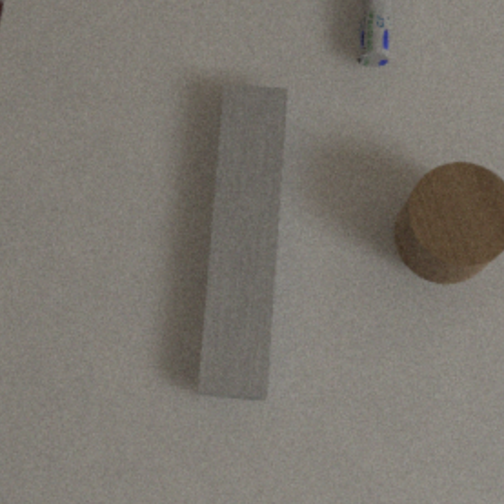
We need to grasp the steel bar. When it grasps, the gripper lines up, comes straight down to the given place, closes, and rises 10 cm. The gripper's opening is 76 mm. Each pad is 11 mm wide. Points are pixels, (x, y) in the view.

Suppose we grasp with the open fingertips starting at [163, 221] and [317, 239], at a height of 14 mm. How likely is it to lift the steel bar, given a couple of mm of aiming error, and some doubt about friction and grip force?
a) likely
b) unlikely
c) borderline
c
